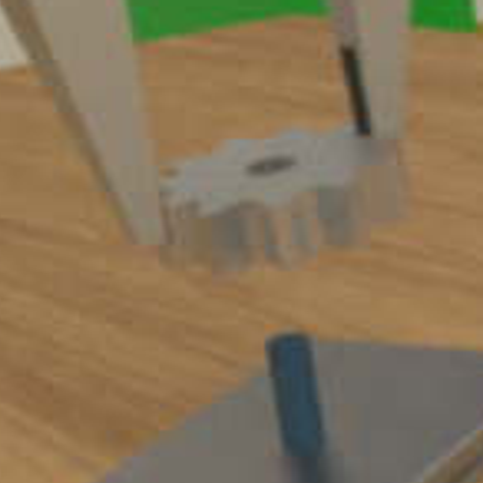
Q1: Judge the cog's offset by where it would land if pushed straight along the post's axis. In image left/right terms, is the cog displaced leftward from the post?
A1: No
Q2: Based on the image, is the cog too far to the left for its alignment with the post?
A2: No
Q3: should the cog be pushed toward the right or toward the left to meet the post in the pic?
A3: toward the left
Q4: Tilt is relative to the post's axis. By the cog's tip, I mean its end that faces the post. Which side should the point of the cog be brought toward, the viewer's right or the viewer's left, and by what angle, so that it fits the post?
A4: The viewer's left, 2°
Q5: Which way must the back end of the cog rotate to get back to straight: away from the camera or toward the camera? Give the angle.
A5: Away from the camera, 2°
